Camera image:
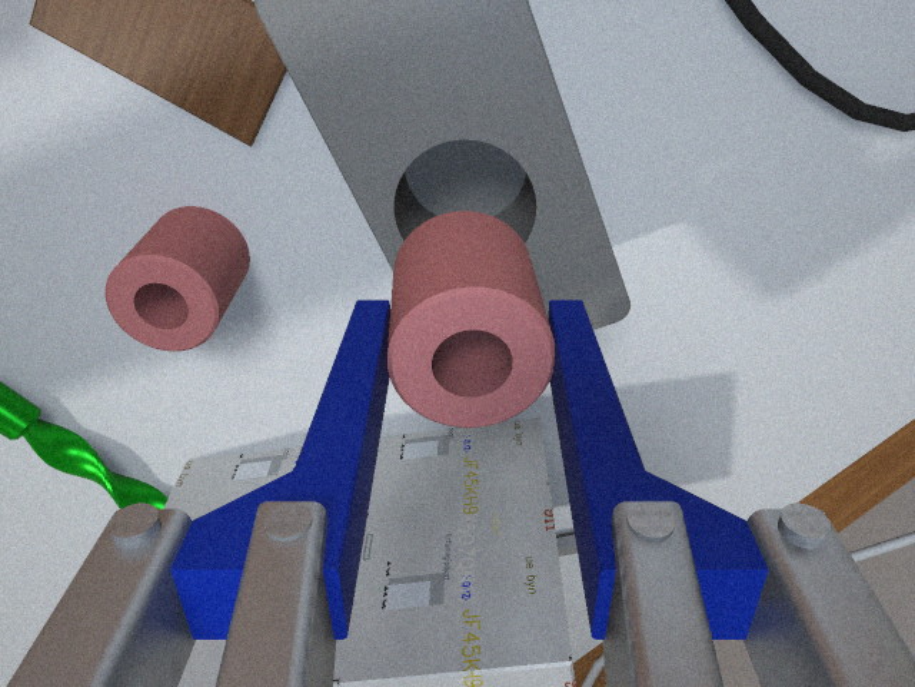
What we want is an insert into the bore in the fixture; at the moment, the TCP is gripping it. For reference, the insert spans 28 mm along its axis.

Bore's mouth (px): (465, 210)
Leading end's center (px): (463, 276)
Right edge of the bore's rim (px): (536, 211)
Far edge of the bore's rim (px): (464, 273)
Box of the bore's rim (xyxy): [394, 139, 536, 273]
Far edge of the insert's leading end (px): (462, 335)
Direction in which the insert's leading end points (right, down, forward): [-0.06, -0.53, 0.84]
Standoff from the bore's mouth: 16 mm
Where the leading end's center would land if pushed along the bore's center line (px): (463, 238)
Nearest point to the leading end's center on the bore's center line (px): (464, 245)
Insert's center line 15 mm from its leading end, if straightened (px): (462, 318)
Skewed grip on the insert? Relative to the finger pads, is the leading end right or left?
Left
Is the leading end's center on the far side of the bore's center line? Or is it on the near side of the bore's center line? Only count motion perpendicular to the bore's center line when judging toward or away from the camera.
Far side
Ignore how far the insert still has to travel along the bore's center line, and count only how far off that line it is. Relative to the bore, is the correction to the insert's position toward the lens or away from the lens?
Toward the lens
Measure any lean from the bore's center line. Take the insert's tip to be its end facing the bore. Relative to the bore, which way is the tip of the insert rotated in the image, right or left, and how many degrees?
Left, 3 degrees
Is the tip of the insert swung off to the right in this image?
No.
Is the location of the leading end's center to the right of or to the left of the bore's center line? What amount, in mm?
0 mm
